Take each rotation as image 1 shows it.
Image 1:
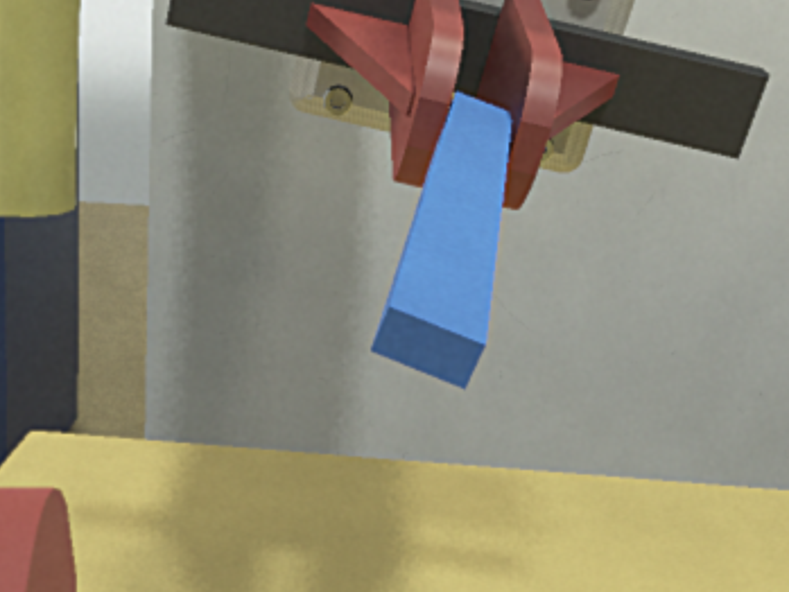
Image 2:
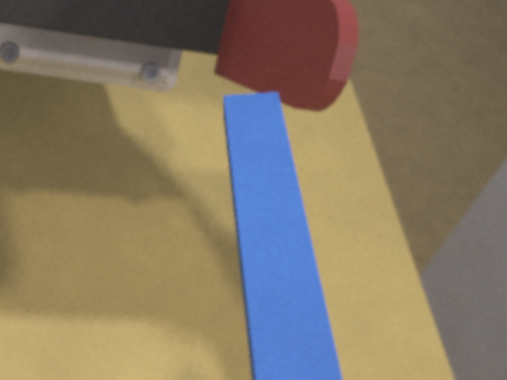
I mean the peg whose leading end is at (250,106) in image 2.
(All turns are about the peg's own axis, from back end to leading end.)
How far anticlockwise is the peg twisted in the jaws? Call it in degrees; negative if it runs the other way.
-7

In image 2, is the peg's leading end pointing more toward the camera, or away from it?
away
